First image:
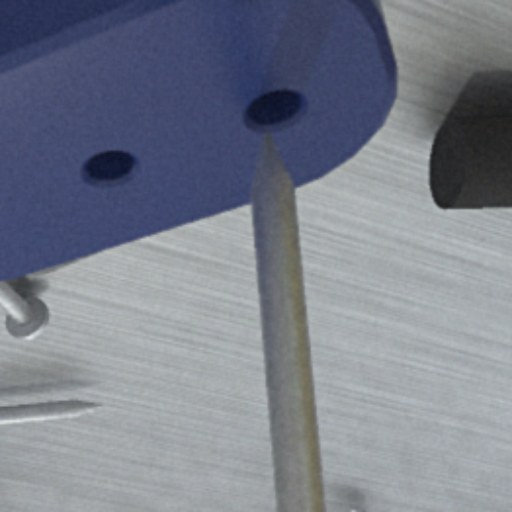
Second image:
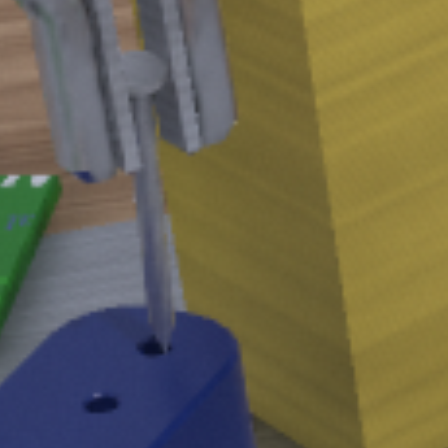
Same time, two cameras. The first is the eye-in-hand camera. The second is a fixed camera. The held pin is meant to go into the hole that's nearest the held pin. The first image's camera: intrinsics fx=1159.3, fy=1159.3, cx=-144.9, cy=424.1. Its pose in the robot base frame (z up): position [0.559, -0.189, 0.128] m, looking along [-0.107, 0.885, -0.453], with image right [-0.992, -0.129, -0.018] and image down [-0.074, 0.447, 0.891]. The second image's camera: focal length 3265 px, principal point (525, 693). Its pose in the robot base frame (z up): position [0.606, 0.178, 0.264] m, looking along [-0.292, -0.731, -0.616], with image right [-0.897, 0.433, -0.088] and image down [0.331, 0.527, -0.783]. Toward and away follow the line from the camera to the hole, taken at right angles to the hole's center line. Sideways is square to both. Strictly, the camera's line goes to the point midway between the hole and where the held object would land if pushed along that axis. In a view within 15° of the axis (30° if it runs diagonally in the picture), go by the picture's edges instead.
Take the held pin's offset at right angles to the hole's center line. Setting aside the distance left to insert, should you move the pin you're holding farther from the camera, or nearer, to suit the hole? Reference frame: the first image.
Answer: Nearer
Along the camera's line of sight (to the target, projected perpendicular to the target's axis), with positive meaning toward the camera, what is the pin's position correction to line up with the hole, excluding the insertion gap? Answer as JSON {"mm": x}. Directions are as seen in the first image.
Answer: {"mm": 2.0}
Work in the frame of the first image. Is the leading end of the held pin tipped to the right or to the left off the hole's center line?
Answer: Right
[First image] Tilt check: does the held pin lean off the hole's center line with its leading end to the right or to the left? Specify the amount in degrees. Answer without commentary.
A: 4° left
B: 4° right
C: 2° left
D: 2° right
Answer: B
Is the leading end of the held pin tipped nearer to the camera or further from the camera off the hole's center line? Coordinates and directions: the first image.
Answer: Nearer
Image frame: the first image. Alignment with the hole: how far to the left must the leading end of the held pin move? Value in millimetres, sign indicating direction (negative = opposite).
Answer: -0.8
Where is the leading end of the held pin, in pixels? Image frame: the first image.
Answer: (267, 134)
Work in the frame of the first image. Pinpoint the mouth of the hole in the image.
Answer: (275, 111)
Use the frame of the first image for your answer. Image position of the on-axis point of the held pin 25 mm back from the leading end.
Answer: (297, 471)
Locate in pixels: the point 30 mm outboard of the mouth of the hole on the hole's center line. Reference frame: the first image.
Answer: (350, 506)
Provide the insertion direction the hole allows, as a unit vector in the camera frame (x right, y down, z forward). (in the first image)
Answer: [0.02, -0.89, 0.45]
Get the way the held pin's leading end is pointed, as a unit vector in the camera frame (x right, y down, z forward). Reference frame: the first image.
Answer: [0.02, -0.96, 0.30]
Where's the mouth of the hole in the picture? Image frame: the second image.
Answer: (156, 345)
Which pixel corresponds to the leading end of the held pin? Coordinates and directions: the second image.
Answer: (165, 351)
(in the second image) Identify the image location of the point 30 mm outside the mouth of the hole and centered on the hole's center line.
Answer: (111, 108)
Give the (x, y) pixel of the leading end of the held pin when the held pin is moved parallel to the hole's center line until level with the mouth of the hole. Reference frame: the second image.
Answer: (165, 352)
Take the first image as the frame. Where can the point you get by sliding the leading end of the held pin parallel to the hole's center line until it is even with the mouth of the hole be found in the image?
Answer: (266, 132)
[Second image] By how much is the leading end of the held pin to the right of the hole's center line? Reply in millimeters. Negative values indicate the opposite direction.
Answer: +0.9
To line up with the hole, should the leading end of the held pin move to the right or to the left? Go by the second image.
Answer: Left
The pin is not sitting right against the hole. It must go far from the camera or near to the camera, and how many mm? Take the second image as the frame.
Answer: Far from the camera, by 1.9 mm.
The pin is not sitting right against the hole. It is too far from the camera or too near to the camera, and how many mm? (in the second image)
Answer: Too near to the camera, by 1.9 mm.
